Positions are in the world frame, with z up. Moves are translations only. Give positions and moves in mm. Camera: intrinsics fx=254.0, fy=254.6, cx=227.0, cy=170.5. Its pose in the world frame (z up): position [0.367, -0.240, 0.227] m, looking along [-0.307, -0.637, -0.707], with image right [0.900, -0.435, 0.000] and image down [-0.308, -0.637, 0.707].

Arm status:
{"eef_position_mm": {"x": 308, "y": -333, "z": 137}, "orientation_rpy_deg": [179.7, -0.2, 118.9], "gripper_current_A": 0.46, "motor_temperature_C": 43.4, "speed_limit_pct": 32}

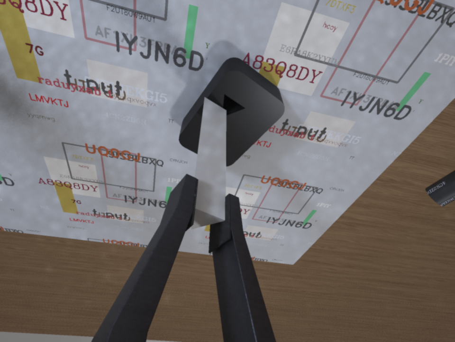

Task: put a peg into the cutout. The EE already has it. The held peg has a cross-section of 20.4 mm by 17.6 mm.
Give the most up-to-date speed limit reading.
32%
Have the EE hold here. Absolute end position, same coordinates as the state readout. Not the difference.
{"x": 308, "y": -333, "z": 137}
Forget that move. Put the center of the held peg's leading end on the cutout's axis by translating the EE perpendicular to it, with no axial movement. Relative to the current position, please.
{"x": 14, "y": -5, "z": 0}
